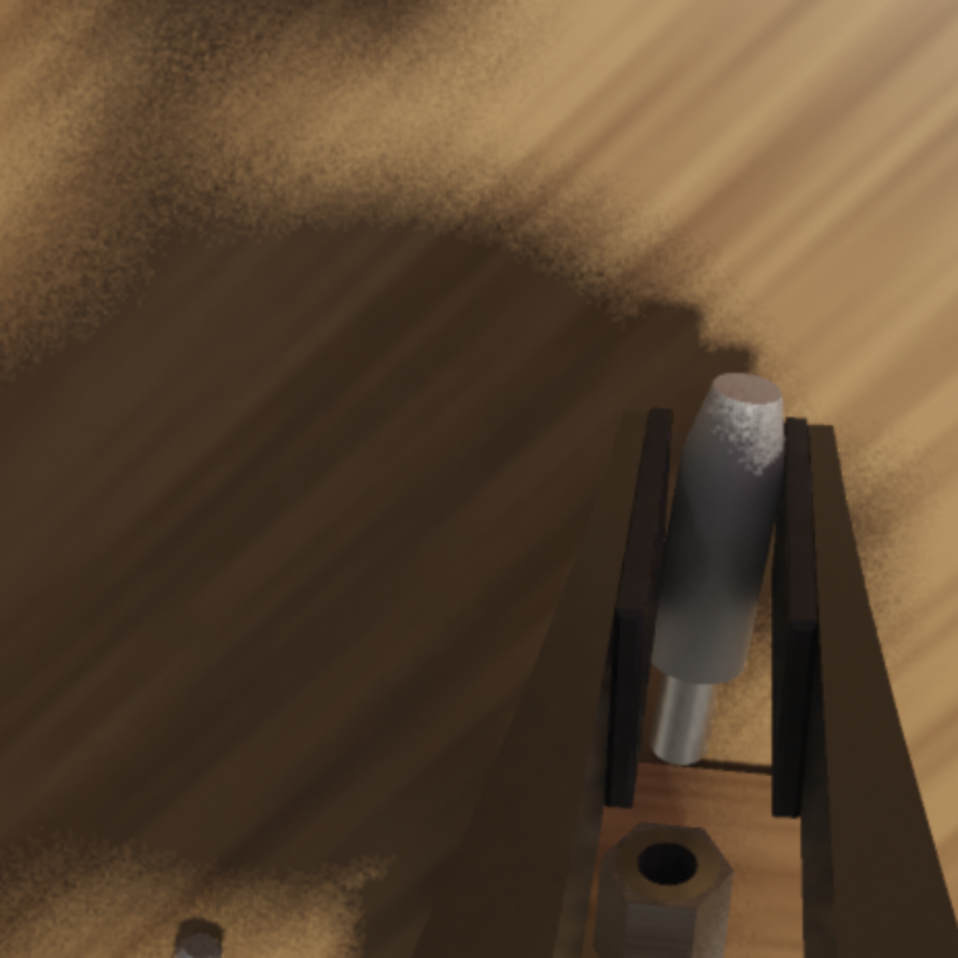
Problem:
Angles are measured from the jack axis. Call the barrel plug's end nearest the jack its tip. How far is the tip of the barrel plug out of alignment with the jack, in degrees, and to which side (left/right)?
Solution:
4 degrees, left
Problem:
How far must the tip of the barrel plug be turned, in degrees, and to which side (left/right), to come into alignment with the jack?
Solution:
4 degrees, right
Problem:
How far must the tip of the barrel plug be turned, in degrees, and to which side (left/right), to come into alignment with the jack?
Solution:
4 degrees, right
